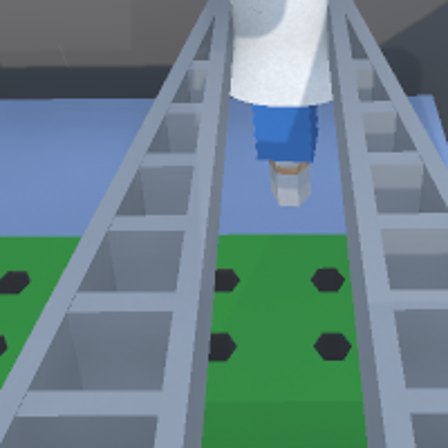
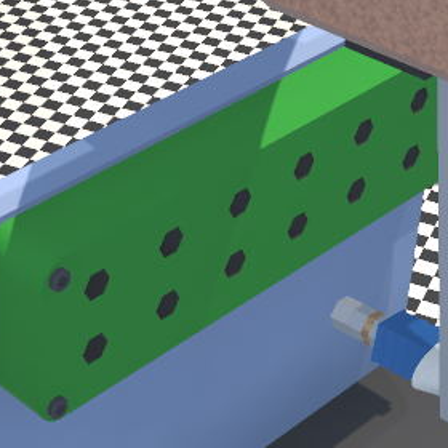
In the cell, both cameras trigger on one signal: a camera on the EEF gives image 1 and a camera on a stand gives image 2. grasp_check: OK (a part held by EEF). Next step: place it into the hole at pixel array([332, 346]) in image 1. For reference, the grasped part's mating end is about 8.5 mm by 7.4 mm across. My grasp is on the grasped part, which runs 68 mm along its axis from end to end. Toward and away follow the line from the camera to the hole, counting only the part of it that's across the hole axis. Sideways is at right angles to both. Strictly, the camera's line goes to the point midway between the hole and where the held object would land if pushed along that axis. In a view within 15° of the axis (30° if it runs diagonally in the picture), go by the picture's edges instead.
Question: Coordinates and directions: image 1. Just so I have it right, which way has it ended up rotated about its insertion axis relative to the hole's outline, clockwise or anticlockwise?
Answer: Clockwise
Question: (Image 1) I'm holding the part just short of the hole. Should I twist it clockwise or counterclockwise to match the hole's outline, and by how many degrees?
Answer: Counterclockwise, 9 degrees.
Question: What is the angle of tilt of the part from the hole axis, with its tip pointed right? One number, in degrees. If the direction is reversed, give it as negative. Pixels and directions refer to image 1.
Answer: 3
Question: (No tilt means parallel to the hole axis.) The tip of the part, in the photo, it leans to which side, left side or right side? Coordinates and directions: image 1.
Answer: right
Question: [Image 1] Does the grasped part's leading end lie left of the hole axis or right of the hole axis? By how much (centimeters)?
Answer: Left, 0.98 cm
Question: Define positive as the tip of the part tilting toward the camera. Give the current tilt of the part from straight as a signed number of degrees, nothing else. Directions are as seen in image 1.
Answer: -2
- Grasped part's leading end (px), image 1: x=291, y=194
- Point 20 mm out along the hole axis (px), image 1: x=334, y=286
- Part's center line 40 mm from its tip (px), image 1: x=280, y=32
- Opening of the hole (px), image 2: x=171, y=242
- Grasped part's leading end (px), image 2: x=339, y=311
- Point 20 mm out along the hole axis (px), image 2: x=229, y=276
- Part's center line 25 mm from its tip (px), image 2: x=429, y=356
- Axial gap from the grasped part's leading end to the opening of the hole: 4.71 cm
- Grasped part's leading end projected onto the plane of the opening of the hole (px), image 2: x=196, y=228
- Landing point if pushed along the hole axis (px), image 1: x=291, y=346
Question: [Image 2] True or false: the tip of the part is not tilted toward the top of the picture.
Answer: True
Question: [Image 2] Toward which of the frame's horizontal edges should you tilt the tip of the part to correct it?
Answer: Toward the top edge
